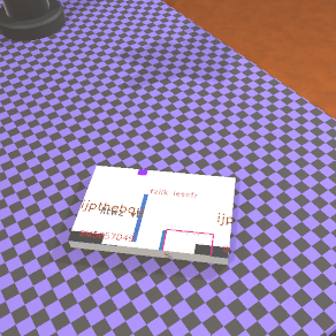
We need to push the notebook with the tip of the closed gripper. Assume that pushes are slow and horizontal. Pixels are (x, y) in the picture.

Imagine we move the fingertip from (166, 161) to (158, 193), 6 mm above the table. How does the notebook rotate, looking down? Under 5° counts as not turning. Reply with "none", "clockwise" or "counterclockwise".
none
